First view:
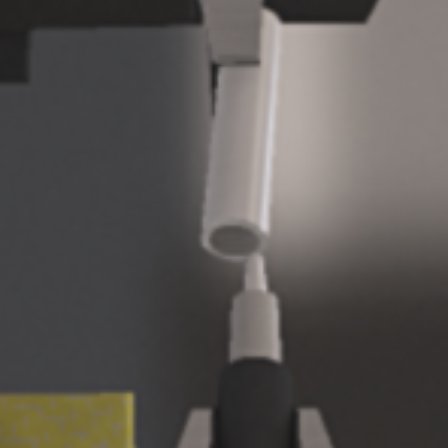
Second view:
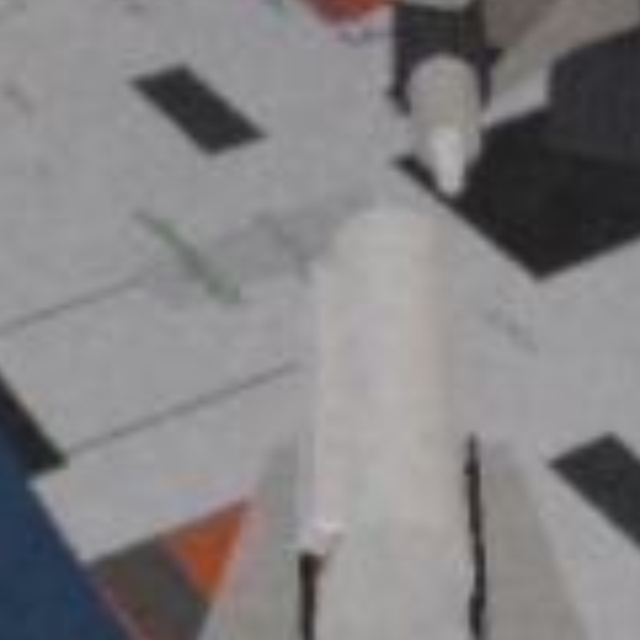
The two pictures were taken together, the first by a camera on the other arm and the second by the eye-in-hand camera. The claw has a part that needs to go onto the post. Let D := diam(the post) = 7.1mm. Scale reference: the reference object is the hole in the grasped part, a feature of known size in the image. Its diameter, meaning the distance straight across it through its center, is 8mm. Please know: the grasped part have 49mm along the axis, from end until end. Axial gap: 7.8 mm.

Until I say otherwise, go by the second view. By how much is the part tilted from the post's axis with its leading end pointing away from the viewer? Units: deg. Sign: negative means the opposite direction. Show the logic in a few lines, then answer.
If it were straight, the part would be seen about 31° from end-on
It's seen about 28° from end-on
Its back end leans 31 - 28 = 3° toward the viewer, so its leading end points away from the viewer
=> 3
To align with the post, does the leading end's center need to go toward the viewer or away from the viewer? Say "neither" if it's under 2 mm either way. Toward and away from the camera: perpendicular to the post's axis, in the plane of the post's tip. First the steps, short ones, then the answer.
The second view: leading end at (387, 256), post at (450, 183)
The first view: leading end at (234, 241), post at (255, 258)
Let g be the gap along the axis, d the offset away from the second view's camera, and s the offset to the right in the second view
s ≈ -6.1 mm
In the second view it looks 6.1 mm out along the axis: 0.49 g + 0.87 d + 0.03 s = 6.1
In the first view it looks 2.6 mm out along the axis: 0.79 g + 0.04 d + 0.61 s = 2.6
Solving: g = 7.9 mm, d = 2.8 mm
=> toward
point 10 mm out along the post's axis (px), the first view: (255, 206)
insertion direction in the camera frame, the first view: [0.00, 0.74, -0.67]
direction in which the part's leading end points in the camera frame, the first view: [-0.06, 0.75, -0.66]
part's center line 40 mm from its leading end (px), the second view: (397, 507)
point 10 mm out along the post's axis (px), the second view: (454, 238)
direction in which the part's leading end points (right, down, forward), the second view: [0.00, -0.37, 0.93]
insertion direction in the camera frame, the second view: [0.01, -0.42, 0.91]
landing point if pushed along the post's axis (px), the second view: (386, 213)
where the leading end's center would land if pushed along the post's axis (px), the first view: (233, 282)
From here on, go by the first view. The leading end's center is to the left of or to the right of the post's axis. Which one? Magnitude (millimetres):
left, 3.1 mm
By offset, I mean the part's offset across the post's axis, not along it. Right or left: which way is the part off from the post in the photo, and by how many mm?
Left, 3.1 mm
